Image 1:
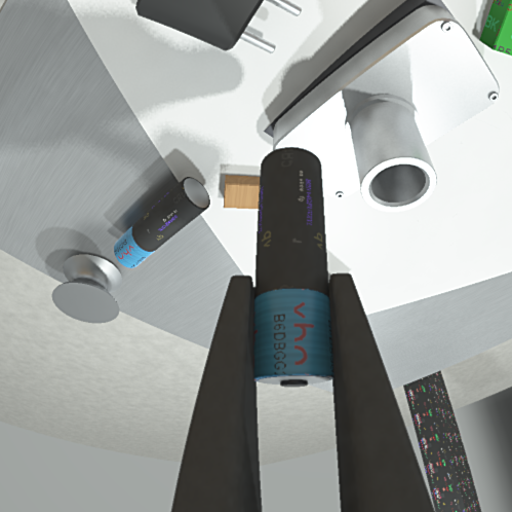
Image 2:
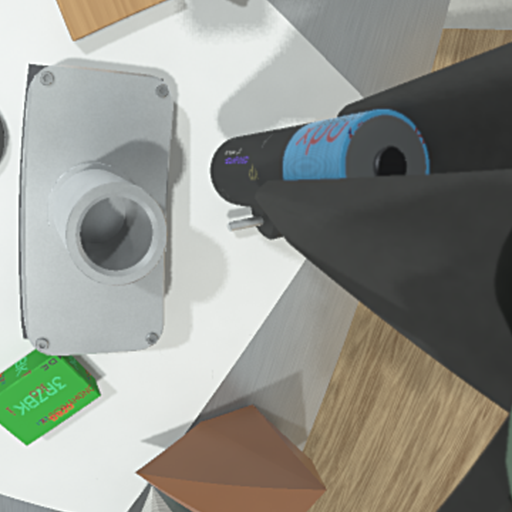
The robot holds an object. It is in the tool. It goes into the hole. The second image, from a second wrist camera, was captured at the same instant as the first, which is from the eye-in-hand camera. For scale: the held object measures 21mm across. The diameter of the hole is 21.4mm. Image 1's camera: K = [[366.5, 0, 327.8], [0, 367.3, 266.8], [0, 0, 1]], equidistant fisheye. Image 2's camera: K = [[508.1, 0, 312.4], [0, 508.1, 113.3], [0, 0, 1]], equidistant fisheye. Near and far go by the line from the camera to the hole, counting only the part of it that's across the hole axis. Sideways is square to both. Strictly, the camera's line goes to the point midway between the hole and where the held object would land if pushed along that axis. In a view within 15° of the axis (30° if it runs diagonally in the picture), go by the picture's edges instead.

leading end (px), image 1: (291, 166)
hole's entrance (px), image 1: (399, 186)
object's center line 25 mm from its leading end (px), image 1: (291, 229)
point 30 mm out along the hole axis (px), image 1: (415, 252)
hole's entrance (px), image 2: (117, 235)
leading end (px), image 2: (242, 171)
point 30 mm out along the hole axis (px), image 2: (147, 263)
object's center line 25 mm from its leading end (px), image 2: (278, 170)
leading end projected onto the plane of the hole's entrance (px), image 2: (240, 170)
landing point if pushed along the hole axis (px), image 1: (291, 164)
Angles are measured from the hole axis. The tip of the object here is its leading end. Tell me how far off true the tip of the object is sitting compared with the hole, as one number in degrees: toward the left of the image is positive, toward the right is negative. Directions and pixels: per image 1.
-2°
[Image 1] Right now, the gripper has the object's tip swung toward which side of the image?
Right
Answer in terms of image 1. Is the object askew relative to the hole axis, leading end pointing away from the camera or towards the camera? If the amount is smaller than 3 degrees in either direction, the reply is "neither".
towards
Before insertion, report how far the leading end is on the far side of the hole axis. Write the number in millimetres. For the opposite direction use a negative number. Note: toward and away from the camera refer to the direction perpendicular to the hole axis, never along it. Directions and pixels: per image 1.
-19
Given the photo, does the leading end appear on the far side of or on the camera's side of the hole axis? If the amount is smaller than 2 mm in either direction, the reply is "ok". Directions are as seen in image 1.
camera's side
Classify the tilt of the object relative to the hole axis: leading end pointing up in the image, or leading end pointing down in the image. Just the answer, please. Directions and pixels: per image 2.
down
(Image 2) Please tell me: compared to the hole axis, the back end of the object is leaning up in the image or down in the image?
up
